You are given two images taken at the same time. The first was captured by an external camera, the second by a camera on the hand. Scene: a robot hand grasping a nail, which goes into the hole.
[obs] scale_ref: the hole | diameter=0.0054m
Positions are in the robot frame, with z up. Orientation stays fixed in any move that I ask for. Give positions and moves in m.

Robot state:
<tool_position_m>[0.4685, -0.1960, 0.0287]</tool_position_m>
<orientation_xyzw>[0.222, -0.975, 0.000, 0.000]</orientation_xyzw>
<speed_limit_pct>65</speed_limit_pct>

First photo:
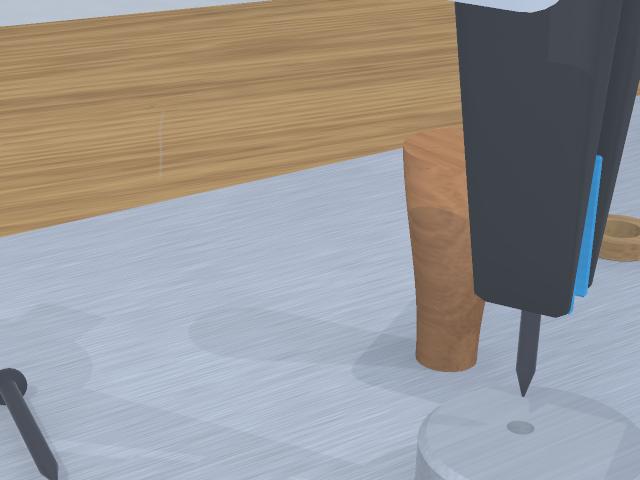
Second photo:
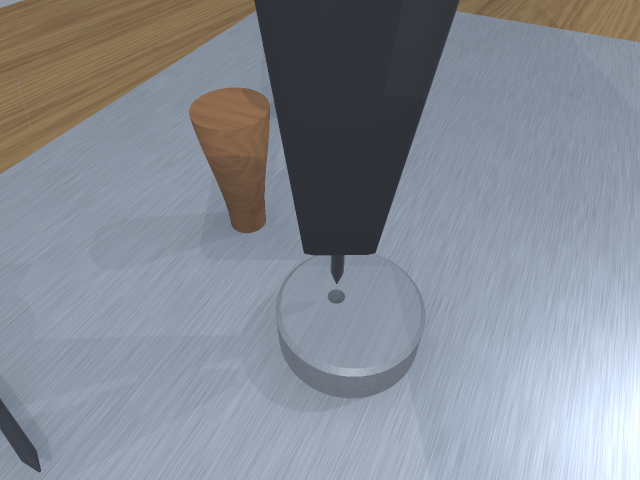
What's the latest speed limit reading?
65%
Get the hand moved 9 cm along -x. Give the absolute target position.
[0.3785, -0.1960, 0.0287]
